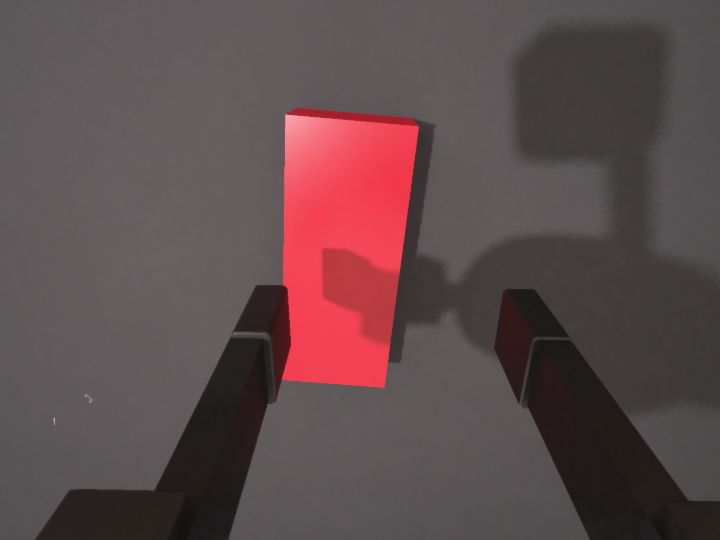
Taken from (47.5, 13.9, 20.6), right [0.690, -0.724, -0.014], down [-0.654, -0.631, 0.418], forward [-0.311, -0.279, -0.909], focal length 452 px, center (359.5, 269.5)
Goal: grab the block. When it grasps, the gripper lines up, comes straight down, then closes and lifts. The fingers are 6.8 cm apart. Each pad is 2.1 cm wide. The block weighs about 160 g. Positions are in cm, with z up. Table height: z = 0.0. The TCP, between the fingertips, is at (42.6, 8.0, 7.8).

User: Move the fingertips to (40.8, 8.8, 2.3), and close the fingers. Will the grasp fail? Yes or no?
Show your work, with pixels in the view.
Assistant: Open fingertips: (270, 267) and (423, 270)
Their height above the table: 2.3 cm
Way in: clear.
The fingers overlap it by 0.6 cm from their tips.
Width at the pads: 5.1 cm
Once gripped, the pads press on it head-on.
Weight: about 160 g
Center of mass: (343, 256), 0.2 cm horizontally from the middle of where it's gripped
The pads can hold that.
Answer: No
